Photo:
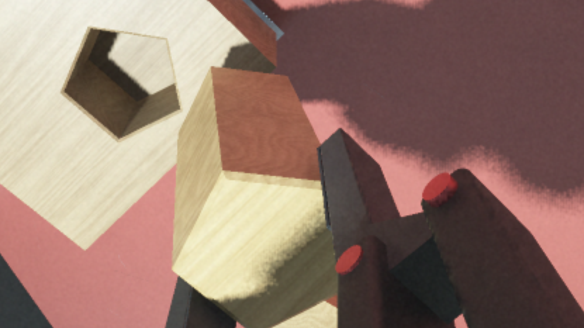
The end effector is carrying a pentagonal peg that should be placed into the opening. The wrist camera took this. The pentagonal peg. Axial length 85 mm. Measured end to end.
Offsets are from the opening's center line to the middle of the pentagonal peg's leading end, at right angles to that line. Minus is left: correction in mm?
-35.8 mm
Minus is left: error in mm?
35.8 mm
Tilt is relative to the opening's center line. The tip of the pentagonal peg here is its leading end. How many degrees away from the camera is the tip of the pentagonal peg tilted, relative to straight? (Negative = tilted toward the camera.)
6°
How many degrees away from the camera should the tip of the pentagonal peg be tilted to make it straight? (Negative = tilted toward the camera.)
-6°
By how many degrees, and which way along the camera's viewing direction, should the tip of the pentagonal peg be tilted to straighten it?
6° toward the camera
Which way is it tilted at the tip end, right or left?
left
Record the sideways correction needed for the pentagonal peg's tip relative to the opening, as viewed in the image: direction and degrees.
Right, 4°
